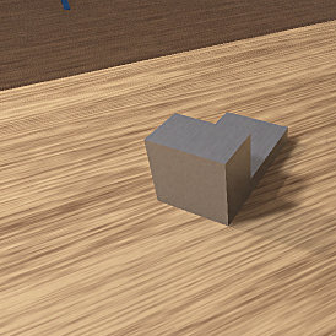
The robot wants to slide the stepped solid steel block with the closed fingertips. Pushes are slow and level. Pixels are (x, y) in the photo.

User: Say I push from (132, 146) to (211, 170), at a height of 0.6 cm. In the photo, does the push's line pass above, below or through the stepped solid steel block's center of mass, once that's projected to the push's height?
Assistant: Through it

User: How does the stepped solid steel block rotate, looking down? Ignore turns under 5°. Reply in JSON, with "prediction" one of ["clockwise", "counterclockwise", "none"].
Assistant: {"prediction": "none"}
